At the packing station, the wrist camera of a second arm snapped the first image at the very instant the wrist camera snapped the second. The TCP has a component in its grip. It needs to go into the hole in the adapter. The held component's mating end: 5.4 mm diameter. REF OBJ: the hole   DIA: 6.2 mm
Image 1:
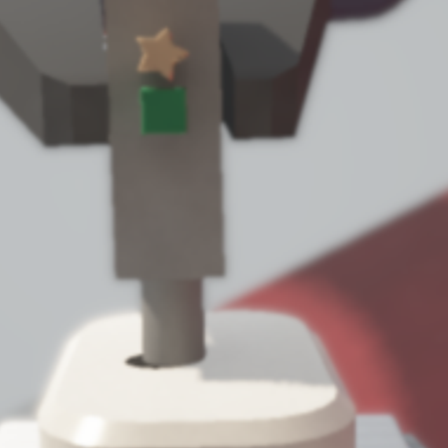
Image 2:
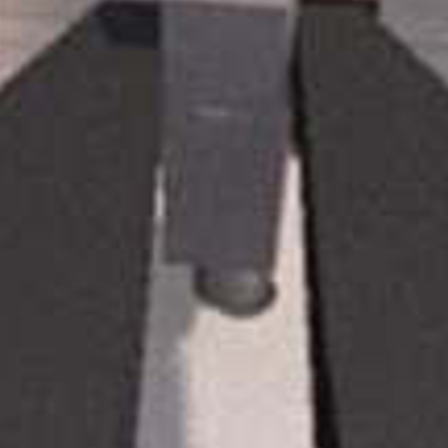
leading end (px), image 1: (174, 358)
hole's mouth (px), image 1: (160, 360)
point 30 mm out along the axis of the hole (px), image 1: (148, 5)
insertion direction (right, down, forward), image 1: [0.03, 1.00, 0.07]
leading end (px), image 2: (225, 286)
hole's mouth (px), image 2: (239, 290)
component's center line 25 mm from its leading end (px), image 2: (232, 41)
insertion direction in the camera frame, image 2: [-0.01, 0.86, 0.50]
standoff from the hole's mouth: 0.2 mm
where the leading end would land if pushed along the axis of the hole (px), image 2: (225, 287)
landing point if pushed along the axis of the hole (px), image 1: (174, 360)

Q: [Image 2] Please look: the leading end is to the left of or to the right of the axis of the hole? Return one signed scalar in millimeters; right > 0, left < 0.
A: -1.2

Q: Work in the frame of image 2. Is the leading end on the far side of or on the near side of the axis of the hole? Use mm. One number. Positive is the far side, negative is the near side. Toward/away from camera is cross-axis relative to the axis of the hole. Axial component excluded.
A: 0.3
